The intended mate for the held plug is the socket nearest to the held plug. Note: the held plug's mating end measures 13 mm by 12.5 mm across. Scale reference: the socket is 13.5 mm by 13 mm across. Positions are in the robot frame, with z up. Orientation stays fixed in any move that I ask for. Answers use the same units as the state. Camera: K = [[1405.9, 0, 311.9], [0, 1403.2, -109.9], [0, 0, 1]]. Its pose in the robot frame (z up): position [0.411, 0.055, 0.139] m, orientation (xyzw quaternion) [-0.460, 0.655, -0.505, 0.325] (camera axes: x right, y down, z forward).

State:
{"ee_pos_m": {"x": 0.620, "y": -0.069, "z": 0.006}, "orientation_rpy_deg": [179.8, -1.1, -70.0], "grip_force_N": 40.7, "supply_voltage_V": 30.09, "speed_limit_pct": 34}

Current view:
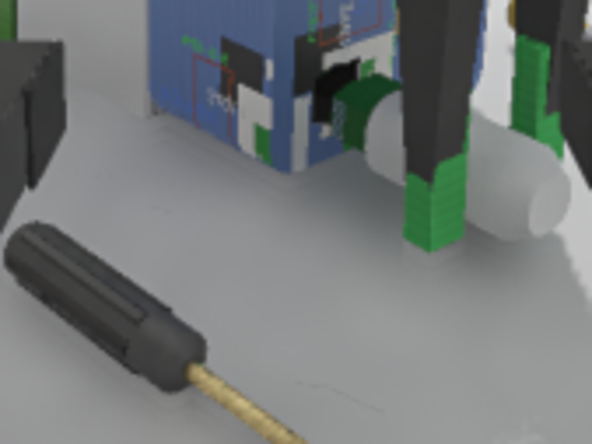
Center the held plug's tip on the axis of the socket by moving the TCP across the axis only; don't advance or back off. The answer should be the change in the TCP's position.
{"x": 0.000, "y": 0.000, "z": 0.001}
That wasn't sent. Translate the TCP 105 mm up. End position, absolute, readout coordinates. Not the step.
{"x": 0.620, "y": -0.069, "z": 0.111}
